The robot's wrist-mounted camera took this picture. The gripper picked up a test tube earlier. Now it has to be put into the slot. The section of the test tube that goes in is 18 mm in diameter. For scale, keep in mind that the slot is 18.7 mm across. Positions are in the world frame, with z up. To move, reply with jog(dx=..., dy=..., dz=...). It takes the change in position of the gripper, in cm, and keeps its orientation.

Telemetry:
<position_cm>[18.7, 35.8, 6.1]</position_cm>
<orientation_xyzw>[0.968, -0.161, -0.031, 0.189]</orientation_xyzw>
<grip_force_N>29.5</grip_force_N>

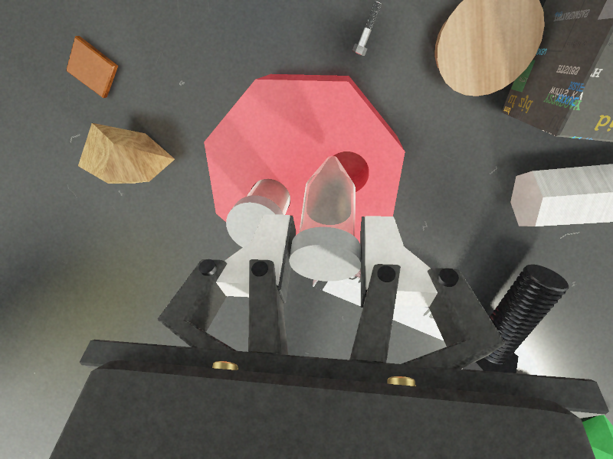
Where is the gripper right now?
[18.7, 35.8, 6.1]
